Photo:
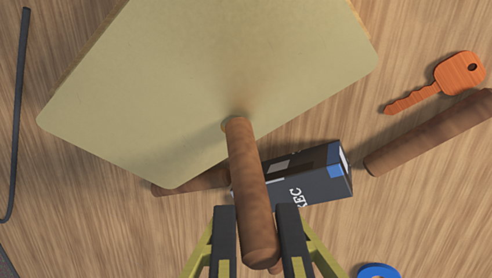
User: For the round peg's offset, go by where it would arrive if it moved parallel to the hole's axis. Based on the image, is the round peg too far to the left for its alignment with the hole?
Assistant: No

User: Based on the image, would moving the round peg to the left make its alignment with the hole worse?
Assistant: No

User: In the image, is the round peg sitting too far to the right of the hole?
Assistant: Yes

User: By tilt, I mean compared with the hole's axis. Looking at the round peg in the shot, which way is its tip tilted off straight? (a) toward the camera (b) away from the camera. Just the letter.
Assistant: b

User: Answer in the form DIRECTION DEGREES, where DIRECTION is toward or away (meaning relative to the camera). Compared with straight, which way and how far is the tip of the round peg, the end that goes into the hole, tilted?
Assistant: away 4

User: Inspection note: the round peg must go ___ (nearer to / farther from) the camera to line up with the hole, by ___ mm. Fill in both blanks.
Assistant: Farther from, 3.0 mm

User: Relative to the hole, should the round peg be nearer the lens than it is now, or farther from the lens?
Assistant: Farther

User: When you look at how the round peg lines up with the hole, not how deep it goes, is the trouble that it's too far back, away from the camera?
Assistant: No

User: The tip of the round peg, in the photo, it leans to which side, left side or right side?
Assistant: left
